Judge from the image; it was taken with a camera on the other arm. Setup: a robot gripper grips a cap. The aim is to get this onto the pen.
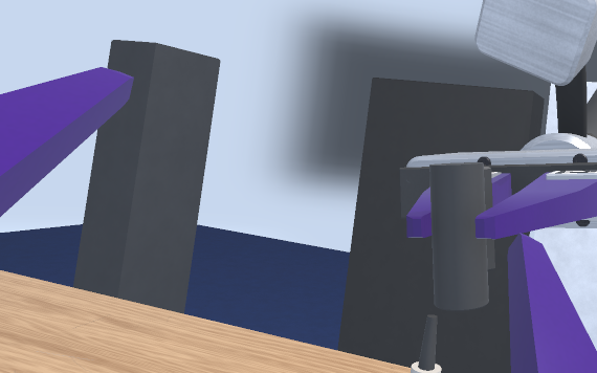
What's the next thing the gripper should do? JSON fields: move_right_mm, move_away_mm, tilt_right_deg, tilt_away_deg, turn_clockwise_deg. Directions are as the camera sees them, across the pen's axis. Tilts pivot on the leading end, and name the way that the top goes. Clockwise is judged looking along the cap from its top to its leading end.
{"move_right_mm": -6.0, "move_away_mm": 2.3, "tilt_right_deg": 9, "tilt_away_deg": 0, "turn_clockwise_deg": 0}
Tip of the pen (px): (432, 316)
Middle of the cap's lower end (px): (461, 303)
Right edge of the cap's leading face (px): (488, 302)
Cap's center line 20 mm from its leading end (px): (458, 210)
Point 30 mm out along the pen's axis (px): (448, 180)
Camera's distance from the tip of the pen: 13.4 cm
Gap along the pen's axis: 4.1 mm
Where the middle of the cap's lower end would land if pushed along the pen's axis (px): (459, 322)
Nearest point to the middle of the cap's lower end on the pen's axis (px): (434, 297)
